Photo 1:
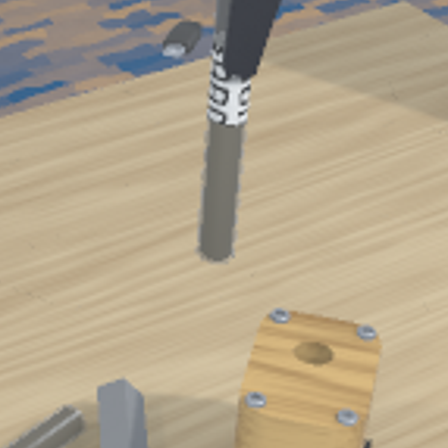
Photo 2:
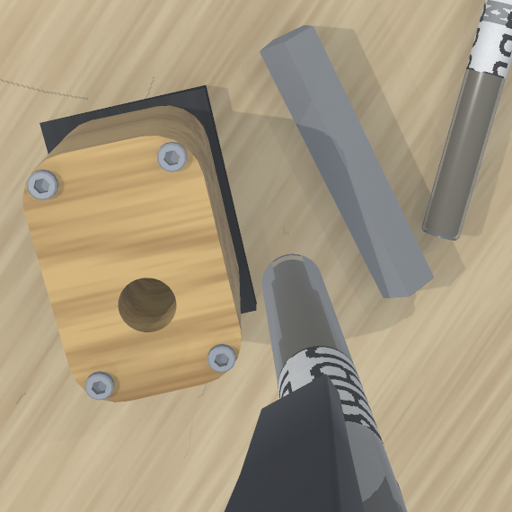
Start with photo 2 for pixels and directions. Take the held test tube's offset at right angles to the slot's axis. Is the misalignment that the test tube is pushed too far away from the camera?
No
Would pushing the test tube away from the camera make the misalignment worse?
No
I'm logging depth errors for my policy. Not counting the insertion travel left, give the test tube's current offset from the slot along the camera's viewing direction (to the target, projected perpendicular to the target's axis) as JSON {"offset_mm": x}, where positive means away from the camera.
{"offset_mm": -18.0}
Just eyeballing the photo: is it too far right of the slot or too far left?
It's too far right.
